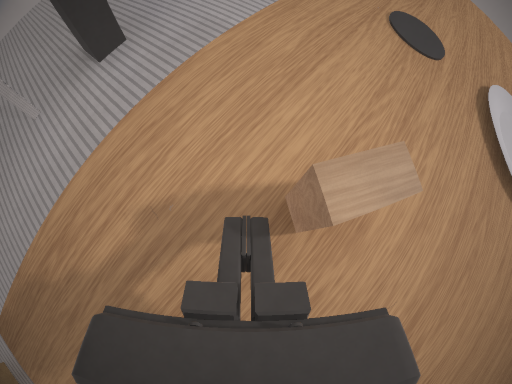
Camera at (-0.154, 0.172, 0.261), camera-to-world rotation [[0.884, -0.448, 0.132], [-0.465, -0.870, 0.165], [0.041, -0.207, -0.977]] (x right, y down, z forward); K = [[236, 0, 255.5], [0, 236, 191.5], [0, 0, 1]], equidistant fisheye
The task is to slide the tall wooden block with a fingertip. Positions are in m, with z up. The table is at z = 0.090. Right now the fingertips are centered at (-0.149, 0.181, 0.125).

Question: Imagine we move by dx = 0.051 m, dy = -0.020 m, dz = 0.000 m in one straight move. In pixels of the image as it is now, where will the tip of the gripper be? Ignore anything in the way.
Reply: (335, 214)

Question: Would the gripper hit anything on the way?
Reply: Yes.

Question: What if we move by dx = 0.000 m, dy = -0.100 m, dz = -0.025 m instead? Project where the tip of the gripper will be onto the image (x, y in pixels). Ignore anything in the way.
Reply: (310, 344)

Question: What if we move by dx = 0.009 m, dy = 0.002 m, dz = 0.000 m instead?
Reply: (258, 213)

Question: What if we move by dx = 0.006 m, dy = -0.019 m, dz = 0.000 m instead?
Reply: (270, 247)

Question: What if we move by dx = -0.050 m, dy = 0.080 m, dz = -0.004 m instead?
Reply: (129, 151)

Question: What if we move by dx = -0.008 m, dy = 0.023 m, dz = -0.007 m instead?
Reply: (217, 198)
